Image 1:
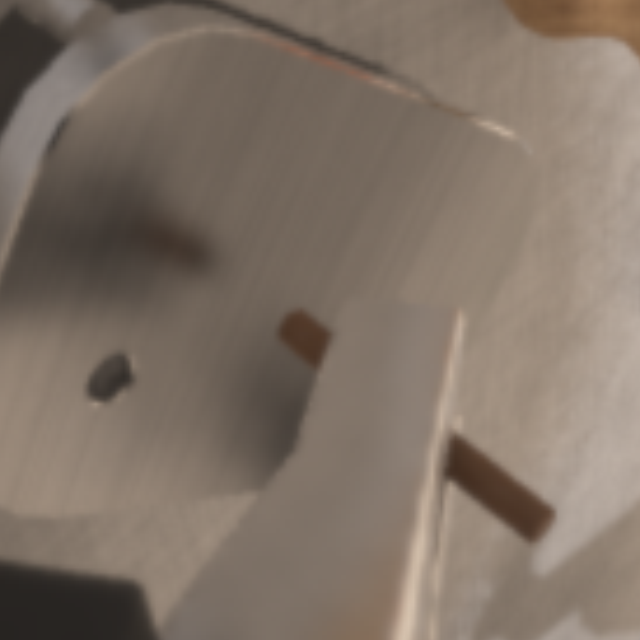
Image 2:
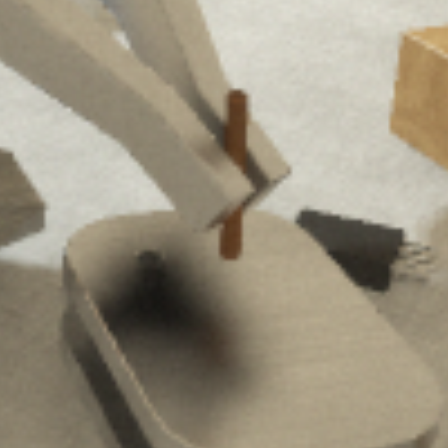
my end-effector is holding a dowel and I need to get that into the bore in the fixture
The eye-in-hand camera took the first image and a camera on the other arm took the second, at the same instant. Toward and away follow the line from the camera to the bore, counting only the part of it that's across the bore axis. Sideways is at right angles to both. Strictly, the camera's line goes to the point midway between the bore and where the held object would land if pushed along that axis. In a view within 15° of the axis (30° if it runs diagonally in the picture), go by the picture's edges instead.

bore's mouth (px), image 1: (111, 380)
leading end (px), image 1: (289, 323)
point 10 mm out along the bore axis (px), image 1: (171, 432)
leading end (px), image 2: (229, 255)
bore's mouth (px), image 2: (149, 256)
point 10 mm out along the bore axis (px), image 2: (153, 213)
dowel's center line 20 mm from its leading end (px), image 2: (234, 167)
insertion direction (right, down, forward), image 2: [0.00, 0.92, 0.40]
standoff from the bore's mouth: 7 mm
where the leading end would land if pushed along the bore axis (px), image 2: (226, 287)
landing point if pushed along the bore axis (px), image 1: (246, 292)
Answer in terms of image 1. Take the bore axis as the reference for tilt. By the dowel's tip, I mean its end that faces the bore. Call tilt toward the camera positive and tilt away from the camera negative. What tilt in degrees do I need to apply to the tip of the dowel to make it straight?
-4.7°
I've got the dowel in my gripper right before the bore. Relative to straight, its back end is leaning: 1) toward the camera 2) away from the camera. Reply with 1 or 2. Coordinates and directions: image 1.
2
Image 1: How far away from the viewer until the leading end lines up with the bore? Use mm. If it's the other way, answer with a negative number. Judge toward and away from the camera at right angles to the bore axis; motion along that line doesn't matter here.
-9
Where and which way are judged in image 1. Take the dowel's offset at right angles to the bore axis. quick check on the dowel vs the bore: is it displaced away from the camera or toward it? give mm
away from the camera, 9 mm
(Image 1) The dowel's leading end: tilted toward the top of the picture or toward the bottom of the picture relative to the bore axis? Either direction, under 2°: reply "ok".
up
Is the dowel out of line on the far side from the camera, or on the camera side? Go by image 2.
On the camera side, 10 mm.
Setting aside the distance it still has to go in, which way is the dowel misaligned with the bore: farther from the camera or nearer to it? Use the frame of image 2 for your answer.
Nearer
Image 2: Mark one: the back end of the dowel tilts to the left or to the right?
left
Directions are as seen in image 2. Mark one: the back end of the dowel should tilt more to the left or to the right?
right
